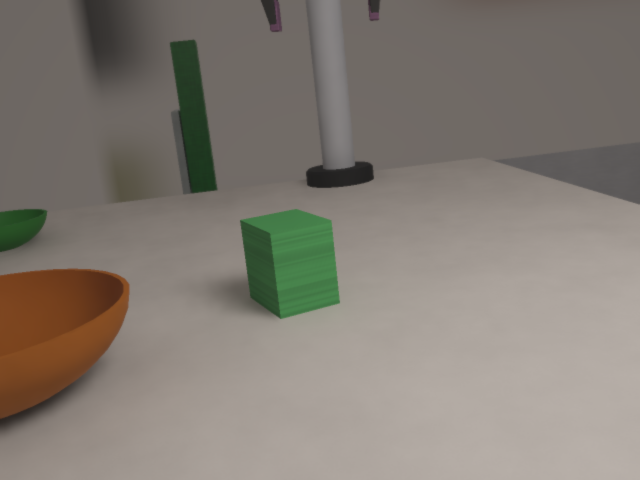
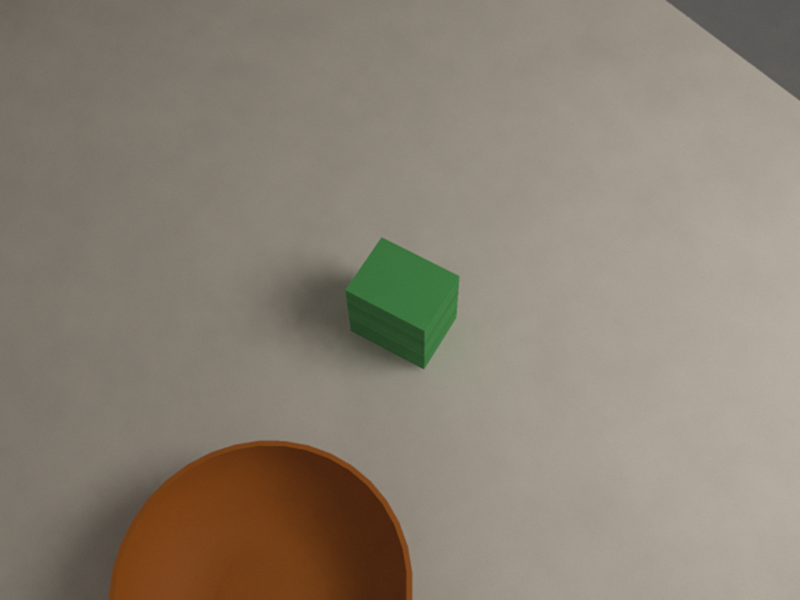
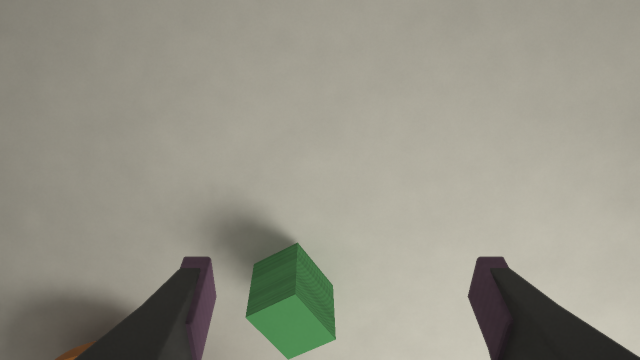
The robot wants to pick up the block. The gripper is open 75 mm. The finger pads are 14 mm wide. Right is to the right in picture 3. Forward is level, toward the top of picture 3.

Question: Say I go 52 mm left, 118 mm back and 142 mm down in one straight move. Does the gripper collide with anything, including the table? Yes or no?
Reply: No
